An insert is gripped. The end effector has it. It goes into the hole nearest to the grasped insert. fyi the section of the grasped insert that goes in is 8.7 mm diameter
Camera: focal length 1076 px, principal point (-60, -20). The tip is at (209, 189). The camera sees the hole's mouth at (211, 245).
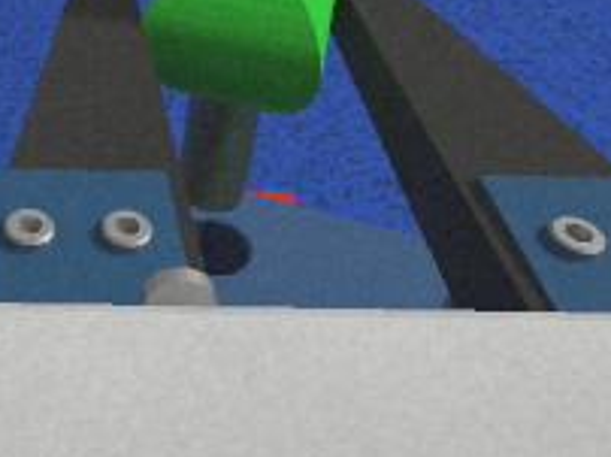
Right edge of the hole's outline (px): (249, 253)
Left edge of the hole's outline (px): (174, 236)
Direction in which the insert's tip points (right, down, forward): [0.01, 0.85, 0.53]
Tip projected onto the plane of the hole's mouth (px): (200, 242)
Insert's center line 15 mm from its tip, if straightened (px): (225, 98)
